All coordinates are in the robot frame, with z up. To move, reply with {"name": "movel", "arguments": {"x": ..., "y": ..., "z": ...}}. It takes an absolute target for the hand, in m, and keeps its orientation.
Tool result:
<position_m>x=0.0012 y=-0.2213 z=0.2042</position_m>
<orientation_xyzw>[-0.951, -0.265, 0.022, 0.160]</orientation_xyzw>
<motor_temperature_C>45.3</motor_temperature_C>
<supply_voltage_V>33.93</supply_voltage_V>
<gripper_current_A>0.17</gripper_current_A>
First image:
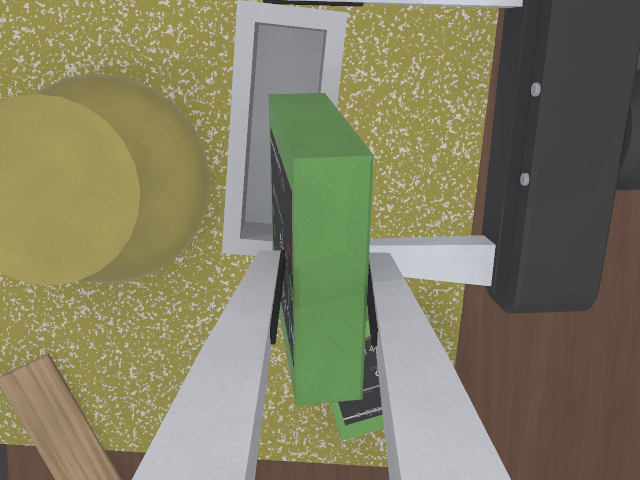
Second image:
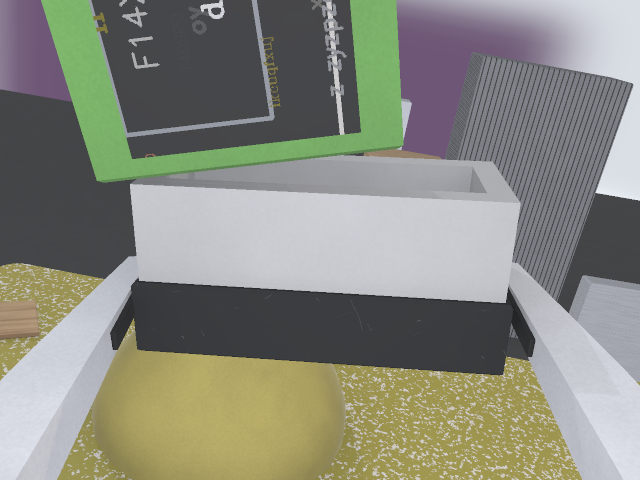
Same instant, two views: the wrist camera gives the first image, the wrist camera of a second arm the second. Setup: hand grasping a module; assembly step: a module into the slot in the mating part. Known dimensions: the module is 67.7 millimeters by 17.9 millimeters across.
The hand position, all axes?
x=0.0012 y=-0.2213 z=0.2042
